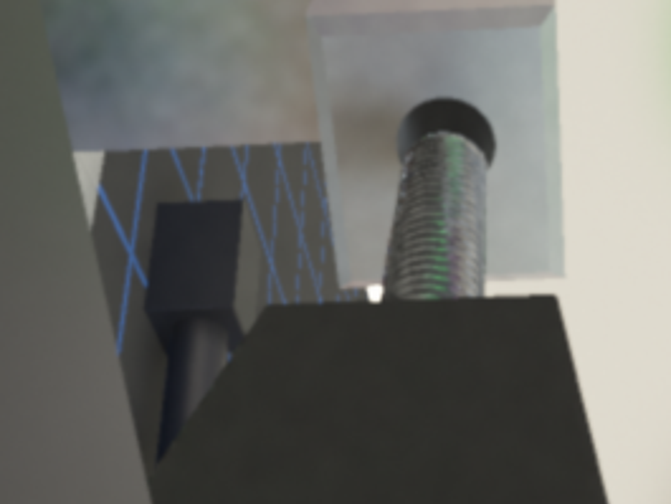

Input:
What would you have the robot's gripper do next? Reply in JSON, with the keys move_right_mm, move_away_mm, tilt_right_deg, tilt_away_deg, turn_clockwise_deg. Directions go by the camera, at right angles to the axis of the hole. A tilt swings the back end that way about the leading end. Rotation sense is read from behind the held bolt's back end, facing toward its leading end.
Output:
{"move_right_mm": -0.2, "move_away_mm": 0.0, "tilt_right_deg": 0, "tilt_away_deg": 0, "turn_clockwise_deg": 0}
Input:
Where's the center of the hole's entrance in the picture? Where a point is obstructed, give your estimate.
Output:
(445, 145)
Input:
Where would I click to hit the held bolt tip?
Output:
(444, 172)
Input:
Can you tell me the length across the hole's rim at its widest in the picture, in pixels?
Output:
100 px
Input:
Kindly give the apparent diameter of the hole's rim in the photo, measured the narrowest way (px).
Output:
93 px
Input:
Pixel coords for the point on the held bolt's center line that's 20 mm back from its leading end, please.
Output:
(435, 271)
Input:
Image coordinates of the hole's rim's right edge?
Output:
(495, 150)
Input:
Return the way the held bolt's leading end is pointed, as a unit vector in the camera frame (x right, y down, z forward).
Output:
[-0.02, -0.51, 0.86]
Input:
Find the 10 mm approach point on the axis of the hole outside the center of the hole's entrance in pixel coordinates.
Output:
(441, 187)
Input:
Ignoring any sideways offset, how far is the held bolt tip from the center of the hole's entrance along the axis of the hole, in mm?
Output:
6.5 mm
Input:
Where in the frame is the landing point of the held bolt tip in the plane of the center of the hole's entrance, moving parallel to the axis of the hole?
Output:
(447, 145)
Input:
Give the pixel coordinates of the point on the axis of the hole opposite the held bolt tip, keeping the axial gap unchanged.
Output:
(443, 172)
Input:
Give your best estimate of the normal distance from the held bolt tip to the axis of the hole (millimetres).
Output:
0.2 mm
